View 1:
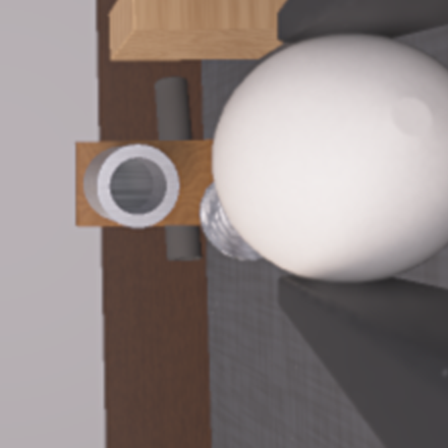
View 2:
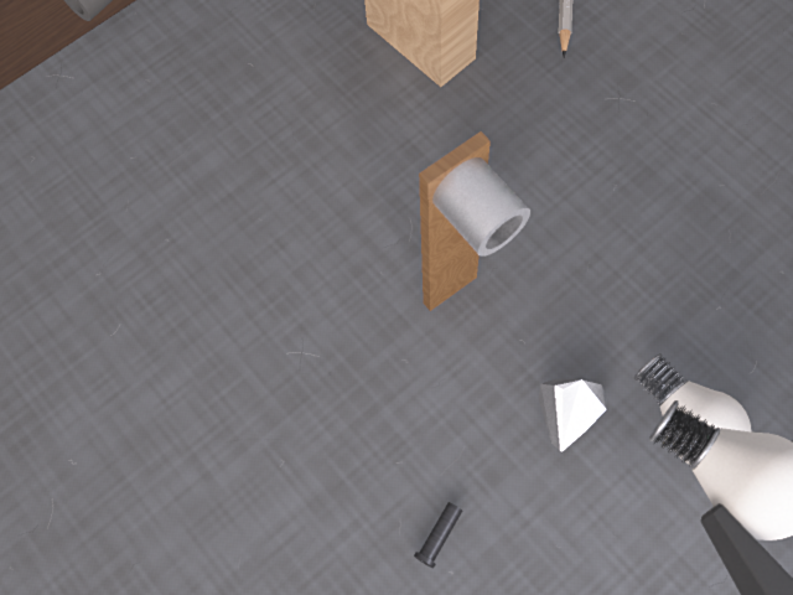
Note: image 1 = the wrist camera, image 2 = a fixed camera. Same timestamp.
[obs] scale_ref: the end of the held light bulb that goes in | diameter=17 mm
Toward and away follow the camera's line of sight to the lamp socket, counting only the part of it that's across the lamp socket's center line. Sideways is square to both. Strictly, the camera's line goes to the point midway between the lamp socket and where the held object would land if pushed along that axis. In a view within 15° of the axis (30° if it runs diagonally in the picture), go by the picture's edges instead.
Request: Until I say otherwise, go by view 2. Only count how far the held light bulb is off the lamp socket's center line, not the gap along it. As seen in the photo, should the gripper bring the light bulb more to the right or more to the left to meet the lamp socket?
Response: It should bring it more to the right.
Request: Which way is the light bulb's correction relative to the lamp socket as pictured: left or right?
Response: Right
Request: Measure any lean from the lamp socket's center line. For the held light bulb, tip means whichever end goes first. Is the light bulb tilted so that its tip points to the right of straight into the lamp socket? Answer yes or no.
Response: no
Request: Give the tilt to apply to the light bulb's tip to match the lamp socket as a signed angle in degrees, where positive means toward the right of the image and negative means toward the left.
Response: +15.0°
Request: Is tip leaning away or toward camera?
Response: toward
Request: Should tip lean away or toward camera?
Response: away
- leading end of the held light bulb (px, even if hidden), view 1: x=242, y=216
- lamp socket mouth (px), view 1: x=138, y=186
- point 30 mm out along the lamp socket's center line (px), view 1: x=164, y=189
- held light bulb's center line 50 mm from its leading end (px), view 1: x=390, y=129
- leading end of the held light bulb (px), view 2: x=662, y=419
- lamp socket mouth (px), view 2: x=504, y=232
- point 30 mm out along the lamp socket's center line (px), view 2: x=558, y=291
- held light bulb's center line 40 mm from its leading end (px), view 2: x=769, y=490
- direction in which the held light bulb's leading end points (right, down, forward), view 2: [-0.80, -0.54, 0.24]
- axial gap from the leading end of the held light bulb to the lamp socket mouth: 86.5 mm
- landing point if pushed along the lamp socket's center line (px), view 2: x=497, y=237
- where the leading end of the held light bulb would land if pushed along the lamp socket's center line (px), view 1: x=137, y=196
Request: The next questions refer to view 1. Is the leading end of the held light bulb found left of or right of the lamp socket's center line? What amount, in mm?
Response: left, 0.1 mm
